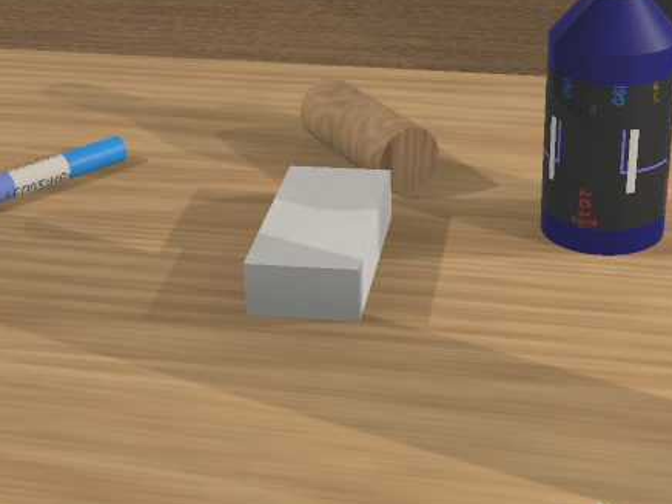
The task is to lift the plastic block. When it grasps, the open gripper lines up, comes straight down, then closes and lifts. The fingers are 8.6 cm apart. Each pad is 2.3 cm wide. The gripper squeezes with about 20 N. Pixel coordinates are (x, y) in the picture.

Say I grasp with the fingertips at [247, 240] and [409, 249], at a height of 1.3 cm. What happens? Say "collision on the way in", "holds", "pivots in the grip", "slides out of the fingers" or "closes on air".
holds
